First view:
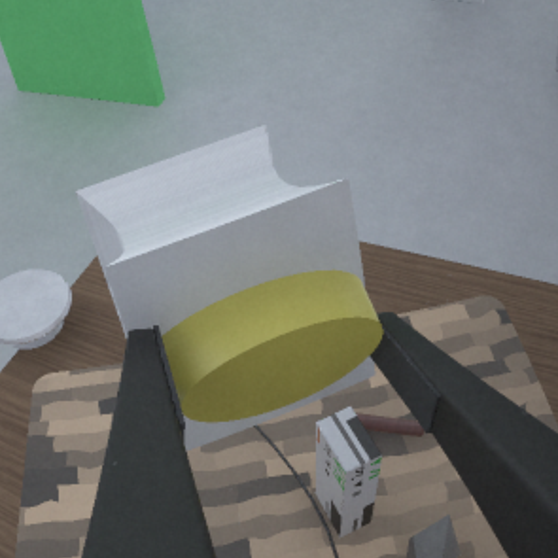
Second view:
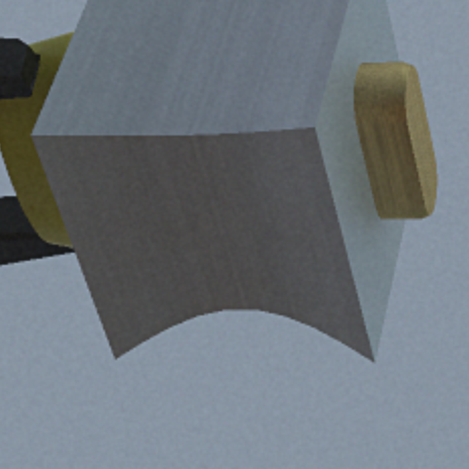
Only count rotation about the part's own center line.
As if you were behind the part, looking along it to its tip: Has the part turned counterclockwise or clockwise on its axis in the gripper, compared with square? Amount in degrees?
17 degrees counterclockwise
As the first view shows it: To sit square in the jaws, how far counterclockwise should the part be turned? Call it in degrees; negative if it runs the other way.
-17
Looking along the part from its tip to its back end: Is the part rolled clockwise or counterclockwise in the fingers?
Clockwise
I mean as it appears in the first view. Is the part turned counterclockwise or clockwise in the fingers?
Counterclockwise
